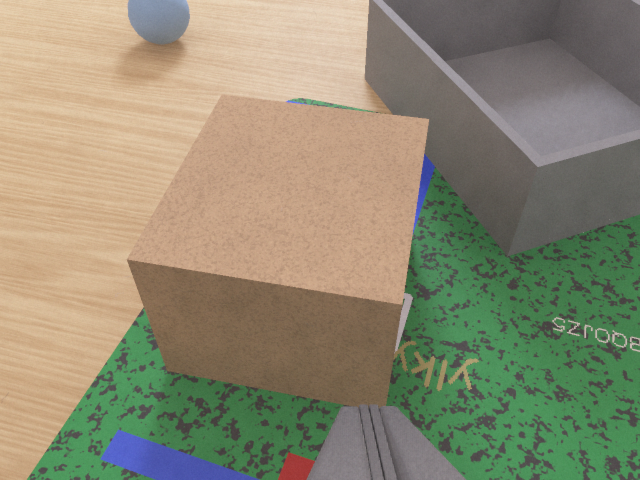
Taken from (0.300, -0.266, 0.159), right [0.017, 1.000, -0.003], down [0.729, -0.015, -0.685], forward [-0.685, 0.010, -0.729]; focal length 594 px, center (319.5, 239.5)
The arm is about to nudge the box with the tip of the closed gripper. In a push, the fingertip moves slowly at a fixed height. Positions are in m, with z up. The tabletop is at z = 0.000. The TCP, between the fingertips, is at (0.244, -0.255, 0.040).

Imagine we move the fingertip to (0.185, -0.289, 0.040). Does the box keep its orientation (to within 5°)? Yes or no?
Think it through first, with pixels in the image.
The push goes from (368, 432) to (228, 232).
In the image, it goes mostly up.
The center of mass is at (298, 244). Projected to the push's height, it's at (297, 211).
The push's line passes left of the center of mass.
Pushing up, left of the center of mass, turns it clockwise.
Answer: No

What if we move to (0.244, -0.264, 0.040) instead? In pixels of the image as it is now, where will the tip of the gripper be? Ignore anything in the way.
(326, 433)

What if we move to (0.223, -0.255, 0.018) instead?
(357, 392)

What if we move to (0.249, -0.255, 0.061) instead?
(376, 403)

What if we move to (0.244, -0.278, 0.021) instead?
(263, 470)

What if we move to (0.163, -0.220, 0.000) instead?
(444, 262)

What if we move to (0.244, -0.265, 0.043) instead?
(320, 428)
